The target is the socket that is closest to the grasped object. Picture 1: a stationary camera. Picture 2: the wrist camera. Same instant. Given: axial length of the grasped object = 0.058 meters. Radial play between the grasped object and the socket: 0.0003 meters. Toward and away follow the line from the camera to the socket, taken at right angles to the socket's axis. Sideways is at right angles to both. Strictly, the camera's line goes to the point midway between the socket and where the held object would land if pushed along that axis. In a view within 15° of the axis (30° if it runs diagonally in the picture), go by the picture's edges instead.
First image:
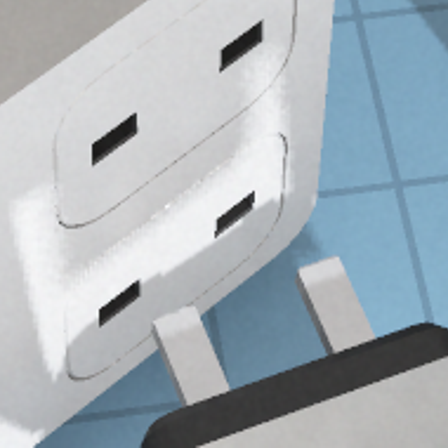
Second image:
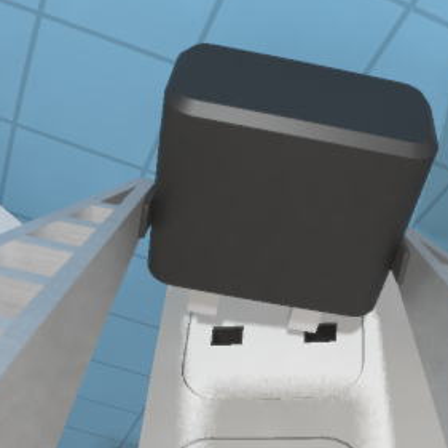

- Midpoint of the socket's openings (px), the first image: x=177, y=258
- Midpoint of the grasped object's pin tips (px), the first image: x=243, y=290
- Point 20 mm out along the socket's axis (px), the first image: x=272, y=352
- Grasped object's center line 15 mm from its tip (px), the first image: x=285, y=385
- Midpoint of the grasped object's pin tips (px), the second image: x=251, y=316
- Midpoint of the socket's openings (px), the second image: x=273, y=334
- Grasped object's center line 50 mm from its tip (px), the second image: x=297, y=130
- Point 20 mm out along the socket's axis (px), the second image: x=256, y=283
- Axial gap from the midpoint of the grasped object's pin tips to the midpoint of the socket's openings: 11 mm
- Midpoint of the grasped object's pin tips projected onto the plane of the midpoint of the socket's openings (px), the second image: x=261, y=343
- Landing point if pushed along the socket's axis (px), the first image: x=191, y=239
